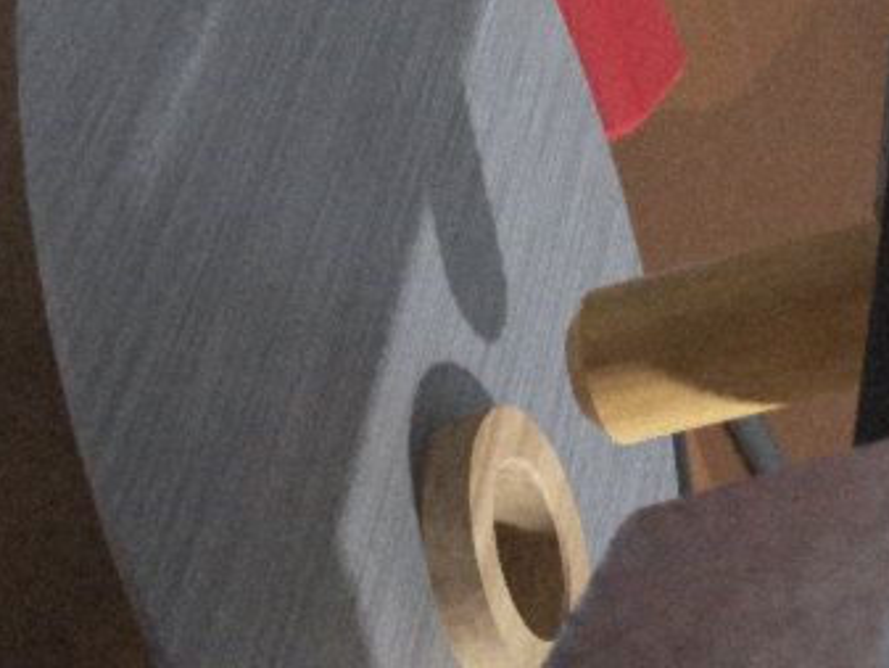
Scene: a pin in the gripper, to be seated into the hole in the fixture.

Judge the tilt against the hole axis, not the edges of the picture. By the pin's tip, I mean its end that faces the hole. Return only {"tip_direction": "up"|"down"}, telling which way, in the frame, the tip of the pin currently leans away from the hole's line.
{"tip_direction": "up"}

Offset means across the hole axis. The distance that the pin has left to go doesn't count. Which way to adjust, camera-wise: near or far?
Near.

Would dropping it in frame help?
Yes

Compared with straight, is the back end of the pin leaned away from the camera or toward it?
Away from the camera
